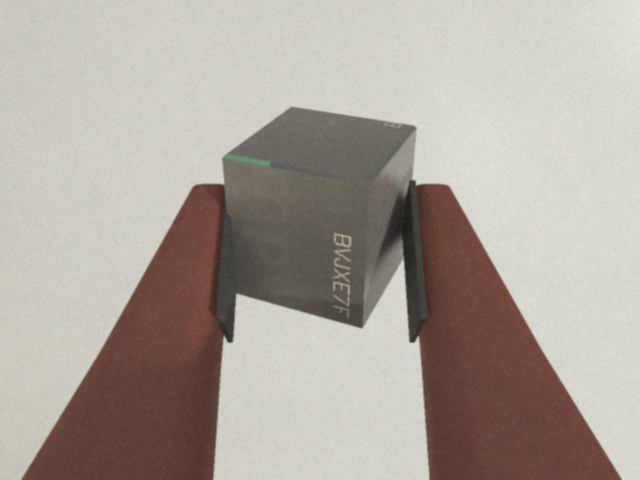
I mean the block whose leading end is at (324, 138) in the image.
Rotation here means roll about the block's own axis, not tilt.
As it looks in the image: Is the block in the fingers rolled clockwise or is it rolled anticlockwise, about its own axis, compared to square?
Clockwise
